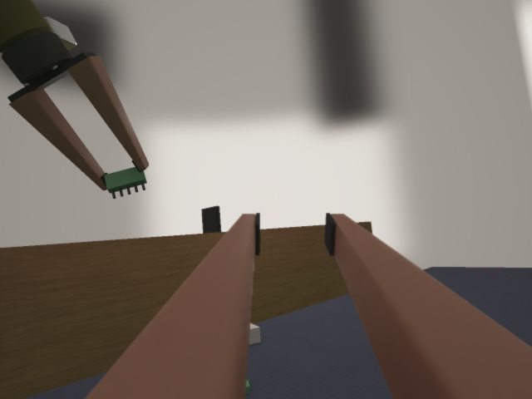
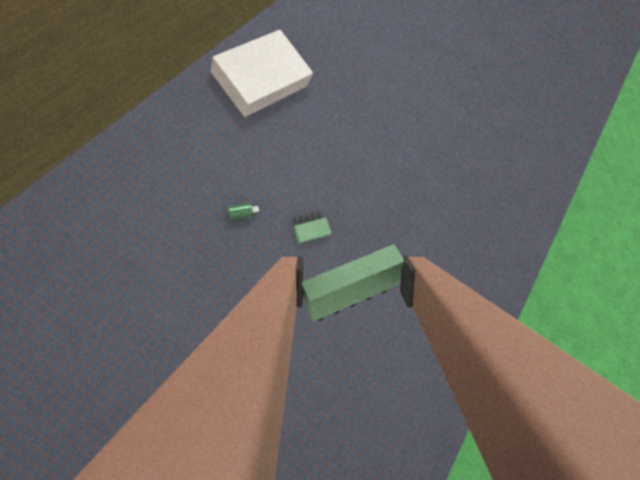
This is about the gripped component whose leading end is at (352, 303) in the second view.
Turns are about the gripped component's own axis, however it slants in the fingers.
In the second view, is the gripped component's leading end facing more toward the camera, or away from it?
Away
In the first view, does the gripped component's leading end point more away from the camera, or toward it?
Toward
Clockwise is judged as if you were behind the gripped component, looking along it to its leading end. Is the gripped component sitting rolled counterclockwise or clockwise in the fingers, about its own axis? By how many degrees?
Counterclockwise, 23°
